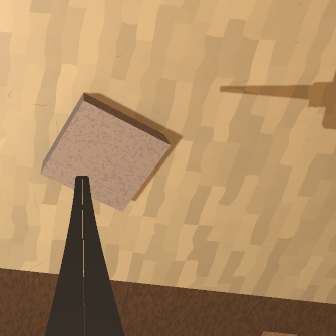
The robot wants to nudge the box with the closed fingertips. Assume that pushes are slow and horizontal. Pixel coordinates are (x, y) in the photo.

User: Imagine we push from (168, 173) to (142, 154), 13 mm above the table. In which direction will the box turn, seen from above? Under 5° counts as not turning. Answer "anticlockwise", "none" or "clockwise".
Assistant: anticlockwise
